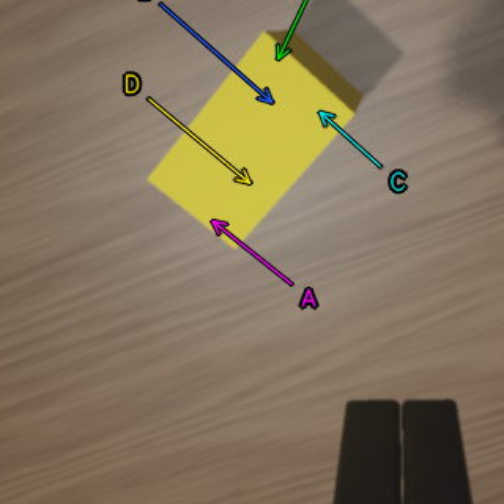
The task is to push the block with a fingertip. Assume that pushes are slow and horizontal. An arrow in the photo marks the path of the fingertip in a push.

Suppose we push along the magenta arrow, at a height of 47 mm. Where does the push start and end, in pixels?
From (291, 284) to (212, 221)

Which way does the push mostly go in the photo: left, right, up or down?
left

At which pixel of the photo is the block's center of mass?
(265, 133)

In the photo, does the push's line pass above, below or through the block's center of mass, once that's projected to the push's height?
Below it

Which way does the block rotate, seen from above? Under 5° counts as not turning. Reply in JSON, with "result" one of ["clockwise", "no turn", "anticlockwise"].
{"result": "clockwise"}
